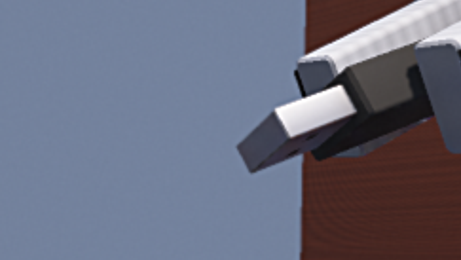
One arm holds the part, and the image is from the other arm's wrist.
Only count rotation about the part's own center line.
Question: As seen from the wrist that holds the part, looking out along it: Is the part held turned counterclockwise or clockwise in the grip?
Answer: clockwise
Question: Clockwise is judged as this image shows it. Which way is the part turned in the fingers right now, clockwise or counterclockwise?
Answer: counterclockwise
